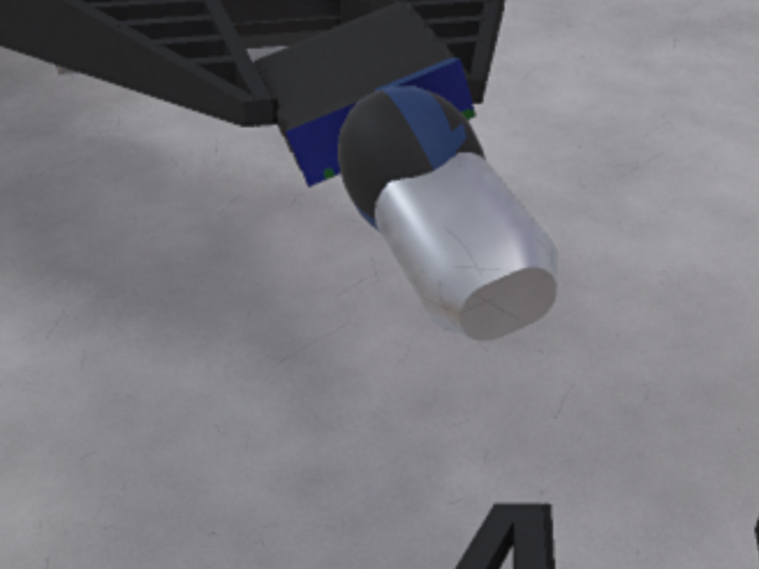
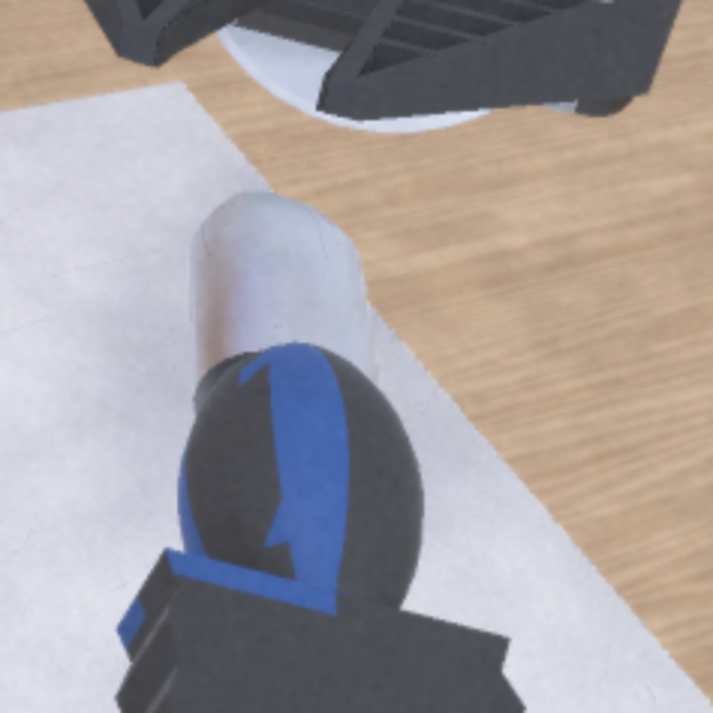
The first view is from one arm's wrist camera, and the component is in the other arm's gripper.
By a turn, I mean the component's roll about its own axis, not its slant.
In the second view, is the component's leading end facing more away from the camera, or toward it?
away
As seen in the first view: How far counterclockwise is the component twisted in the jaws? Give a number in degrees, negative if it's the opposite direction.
19
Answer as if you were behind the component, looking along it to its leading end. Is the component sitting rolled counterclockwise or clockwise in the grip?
clockwise
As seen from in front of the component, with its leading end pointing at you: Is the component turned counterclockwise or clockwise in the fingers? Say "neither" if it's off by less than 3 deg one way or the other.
counterclockwise
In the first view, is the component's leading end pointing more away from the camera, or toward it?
toward
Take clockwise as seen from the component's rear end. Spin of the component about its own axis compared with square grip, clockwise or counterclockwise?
clockwise
